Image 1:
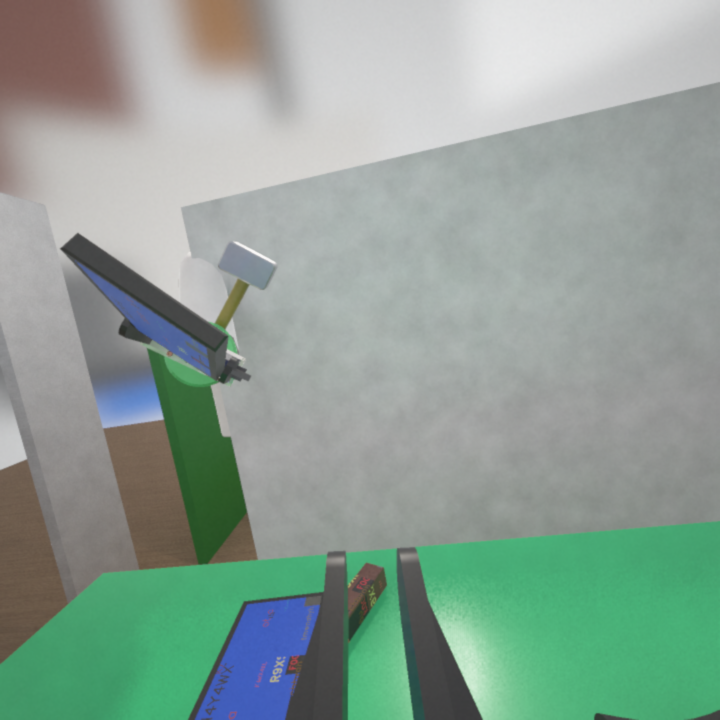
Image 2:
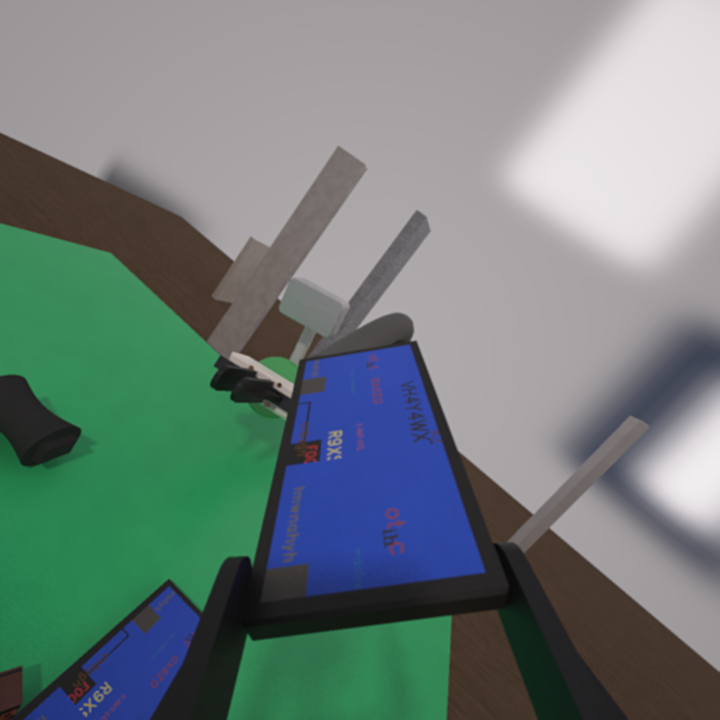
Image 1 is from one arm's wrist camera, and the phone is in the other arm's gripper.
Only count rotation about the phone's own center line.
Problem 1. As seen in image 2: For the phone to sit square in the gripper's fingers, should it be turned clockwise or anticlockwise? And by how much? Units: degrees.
clockwise, 8 degrees
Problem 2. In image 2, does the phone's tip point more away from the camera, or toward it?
away
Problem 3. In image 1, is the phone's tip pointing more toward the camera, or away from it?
toward
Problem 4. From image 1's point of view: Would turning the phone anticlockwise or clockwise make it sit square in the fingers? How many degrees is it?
anticlockwise, 8 degrees
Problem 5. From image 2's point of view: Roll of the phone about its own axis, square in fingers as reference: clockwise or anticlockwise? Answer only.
anticlockwise
